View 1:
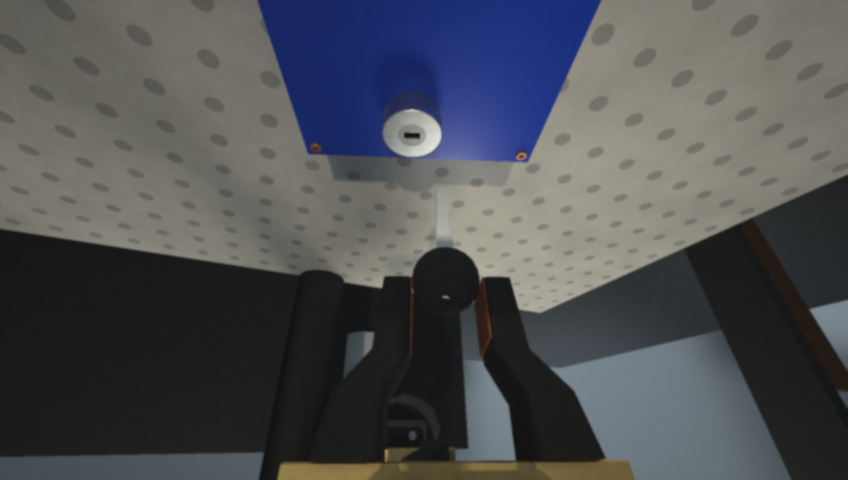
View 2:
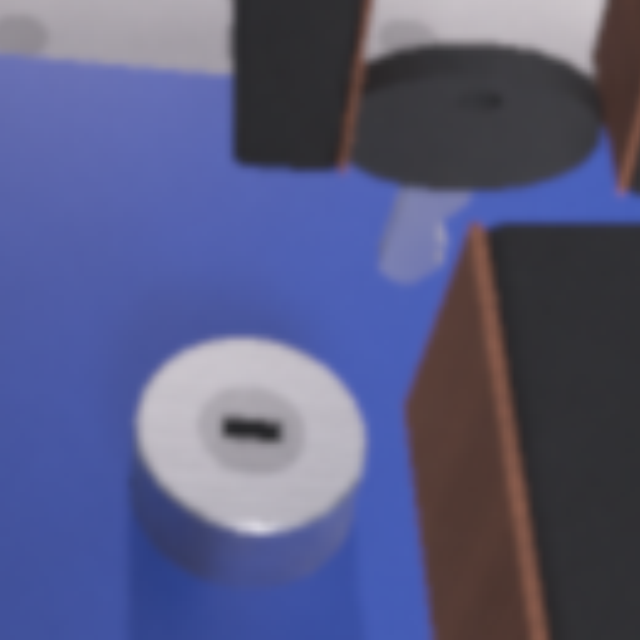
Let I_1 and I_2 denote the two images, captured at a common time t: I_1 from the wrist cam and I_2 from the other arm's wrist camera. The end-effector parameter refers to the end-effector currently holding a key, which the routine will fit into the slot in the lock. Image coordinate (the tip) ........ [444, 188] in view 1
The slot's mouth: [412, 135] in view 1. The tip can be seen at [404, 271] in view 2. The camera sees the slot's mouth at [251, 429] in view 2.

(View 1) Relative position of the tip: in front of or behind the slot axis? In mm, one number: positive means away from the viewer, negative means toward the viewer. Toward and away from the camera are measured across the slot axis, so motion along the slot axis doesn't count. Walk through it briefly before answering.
View 1: tip at [444, 188], slot at [412, 135]
View 2: tip at [404, 271], slot at [251, 429]
Let g be the gap along the axis, d the offset away from view 1's camera, and s the offset to the right in view 1
s ≈ 12.9 mm
In view 1 it looks 19.4 mm out along the axis: 0.66 g + 0.75 d - 0.05 s = 19.4
In view 2 it looks 19.1 mm out along the axis: 0.59 g - 0.79 d + 0.16 s = 19.1
Solving: g = 29.7 mm, d = 0.6 mm
So: 0.6
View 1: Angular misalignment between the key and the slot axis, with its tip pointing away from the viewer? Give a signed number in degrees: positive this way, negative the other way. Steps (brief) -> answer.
If it were straight, the key would be seen about 50° from end-on
It's seen about 67° from end-on
Its rear end leans 67 - 50 = 17° away from the viewer, so its tip points toward the viewer
So: -17
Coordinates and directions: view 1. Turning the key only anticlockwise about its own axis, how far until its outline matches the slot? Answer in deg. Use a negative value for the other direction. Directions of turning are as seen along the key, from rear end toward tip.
-2
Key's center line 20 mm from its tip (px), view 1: [444, 238]
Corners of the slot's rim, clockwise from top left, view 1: [404, 132], [420, 133], [419, 138], [404, 138]
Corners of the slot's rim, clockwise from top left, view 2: [221, 415], [282, 421], [282, 444], [220, 438]
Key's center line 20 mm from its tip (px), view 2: [436, 192]
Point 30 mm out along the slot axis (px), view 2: [281, 261]
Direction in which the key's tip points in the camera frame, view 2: [0.00, 0.50, 0.87]
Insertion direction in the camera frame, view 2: [-0.02, 0.72, 0.69]
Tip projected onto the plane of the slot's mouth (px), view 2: [365, 437]
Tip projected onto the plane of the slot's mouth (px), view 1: [441, 135]
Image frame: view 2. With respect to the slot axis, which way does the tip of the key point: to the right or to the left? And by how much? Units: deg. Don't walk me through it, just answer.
3° left
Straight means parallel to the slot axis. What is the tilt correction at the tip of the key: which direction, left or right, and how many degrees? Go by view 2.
Right, 3°
